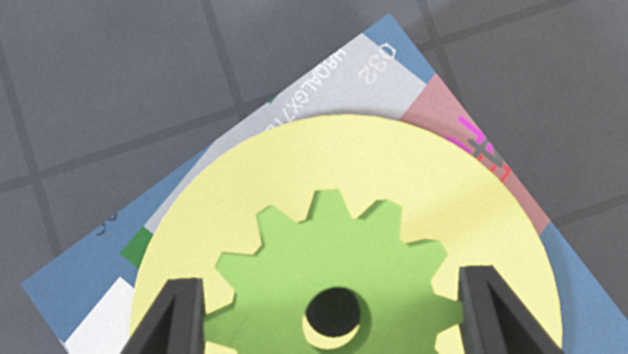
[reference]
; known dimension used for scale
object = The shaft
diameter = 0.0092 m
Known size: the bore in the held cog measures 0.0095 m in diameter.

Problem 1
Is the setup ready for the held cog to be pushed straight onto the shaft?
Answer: Not yet. Swing the held cog's rear end 7° to the left and 2° toward the top of the picture, pivoting on its leading end. Shift the held cog 1 mm to the right and 1 mm toward the top of the picture. Then slide it straight on.
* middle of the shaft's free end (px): (334, 307)
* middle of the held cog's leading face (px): (328, 314)
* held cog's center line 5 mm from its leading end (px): (333, 318)
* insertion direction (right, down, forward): [-0.05, 0.18, 0.98]
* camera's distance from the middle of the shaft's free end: 15.9 cm
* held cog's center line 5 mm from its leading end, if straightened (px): (329, 316)
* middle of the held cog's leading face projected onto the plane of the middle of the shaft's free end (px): (327, 312)
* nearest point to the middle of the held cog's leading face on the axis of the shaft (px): (334, 309)
